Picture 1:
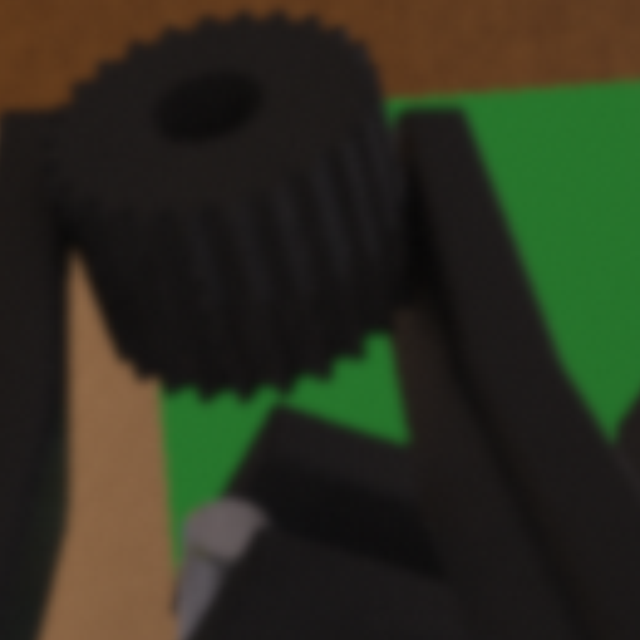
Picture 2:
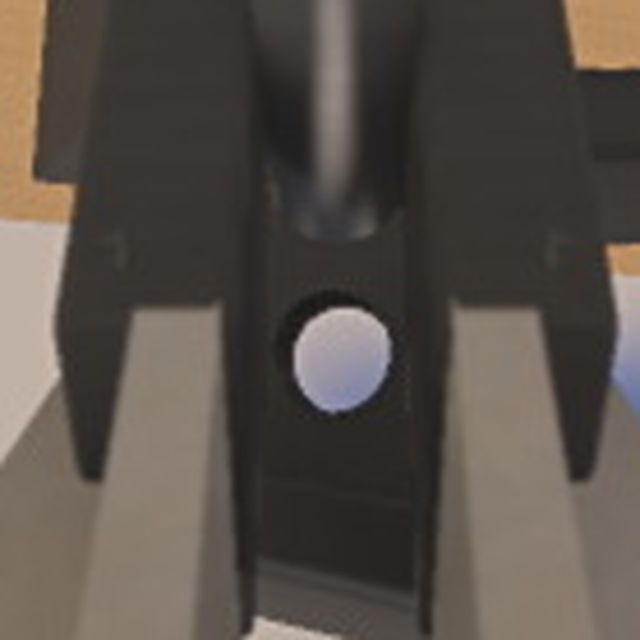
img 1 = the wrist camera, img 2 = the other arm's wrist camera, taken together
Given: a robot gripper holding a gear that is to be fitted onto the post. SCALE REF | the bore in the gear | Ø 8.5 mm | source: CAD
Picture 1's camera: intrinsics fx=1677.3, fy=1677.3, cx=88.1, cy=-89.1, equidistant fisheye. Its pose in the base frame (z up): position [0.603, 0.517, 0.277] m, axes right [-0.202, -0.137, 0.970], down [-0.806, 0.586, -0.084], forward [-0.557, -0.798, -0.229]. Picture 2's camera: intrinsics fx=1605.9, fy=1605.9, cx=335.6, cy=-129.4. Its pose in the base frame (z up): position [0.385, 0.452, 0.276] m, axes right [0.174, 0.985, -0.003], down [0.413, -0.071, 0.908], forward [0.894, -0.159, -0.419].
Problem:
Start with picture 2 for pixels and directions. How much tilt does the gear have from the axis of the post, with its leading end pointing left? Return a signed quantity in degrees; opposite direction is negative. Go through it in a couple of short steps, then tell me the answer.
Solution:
Leading end at (331,350)
10 mm back along its center line: (339,356)
If it were straight, that would be at (332,392)
The difference has a component of 7.7 px right
At about 12.65 px/mm, that's 7.7 / 12.65 = 0.6 mm
Its back end leans asin(0.6 / 10) = 3° that way, so its leading end points left
Final answer: +3
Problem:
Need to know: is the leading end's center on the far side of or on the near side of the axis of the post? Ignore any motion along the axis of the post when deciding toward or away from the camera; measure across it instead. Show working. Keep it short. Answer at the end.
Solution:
Picture 2: leading end at (331,350), post at (337,181)
Picture 1: leading end at (261,288), post at (229,527)
Let g be the gap along the axis, d the offset away from picture 2's camera, and s the offset to the right in picture 2
s ≈ -0.7 mm
In picture 2 it looks 12.2 mm out along the axis: 0.41 g - 0.91 d - 0.01 s = 12.2
In picture 1 it looks 18.8 mm out along the axis: 0.67 g + 0.05 d - 0.74 s = 18.8
Solving: g = 27.4 mm, d = -1.1 mm
Final answer: near side
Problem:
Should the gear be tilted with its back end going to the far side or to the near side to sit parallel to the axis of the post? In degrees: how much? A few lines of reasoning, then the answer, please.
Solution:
Leading end at (331,350)
10 mm back along its center line: (339,356)
If it were straight, that would be at (332,392)
The difference has a component of 34.2 px to the far side
At about 12.63 px/mm, that's 34.2 / 12.63 = 2.7 mm
Its back end leans asin(2.7 / 10) = 16° that way, so its leading end points to the near side
Final answer: 16 deg to the near side
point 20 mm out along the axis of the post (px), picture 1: (242,361)
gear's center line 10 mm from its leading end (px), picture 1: (232,190)
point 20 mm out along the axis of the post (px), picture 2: (339,300)
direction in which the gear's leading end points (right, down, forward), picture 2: [-0.06, -0.33, -0.94]
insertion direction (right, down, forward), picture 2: [-0.01, -0.57, -0.82]
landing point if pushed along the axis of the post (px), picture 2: (326,198)
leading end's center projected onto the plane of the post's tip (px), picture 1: (242,523)
